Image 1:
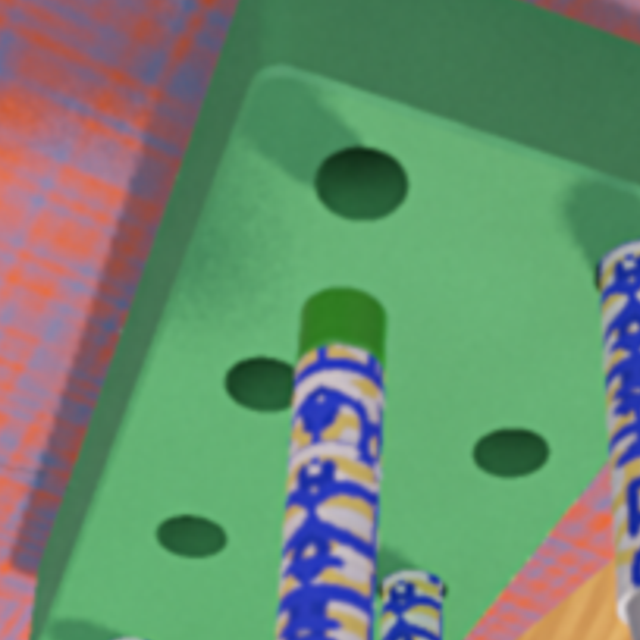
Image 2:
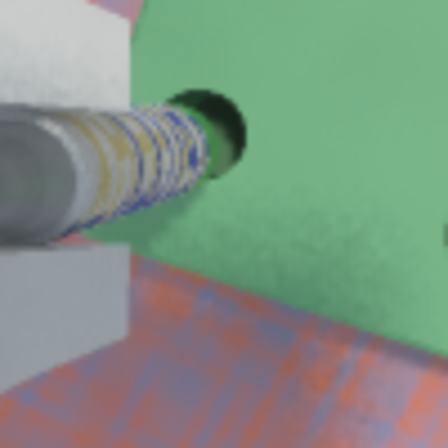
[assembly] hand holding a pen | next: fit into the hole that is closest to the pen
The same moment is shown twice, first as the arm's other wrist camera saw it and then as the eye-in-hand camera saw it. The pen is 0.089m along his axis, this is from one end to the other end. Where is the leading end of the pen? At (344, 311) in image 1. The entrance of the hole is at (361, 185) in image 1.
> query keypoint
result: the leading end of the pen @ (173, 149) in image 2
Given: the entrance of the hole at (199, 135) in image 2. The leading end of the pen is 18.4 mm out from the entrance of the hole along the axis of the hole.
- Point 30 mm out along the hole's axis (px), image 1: (354, 395)
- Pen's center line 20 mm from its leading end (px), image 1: (335, 463)
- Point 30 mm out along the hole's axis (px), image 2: (150, 136)
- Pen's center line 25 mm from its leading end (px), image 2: (131, 157)
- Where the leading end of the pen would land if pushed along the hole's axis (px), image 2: (201, 147)
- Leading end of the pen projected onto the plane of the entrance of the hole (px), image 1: (348, 186)

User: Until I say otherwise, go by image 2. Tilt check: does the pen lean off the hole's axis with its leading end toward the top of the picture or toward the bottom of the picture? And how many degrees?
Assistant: 1° up

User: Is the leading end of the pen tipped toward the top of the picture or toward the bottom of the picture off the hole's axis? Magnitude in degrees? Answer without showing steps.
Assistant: 1° up

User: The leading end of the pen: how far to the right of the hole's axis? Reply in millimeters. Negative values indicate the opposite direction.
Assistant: +0.2

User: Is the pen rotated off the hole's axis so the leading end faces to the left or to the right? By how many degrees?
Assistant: 1° left

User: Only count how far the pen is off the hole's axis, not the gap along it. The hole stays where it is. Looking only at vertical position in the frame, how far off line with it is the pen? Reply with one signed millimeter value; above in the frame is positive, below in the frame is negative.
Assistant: -1.4 mm

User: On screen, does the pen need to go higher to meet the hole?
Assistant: Yes
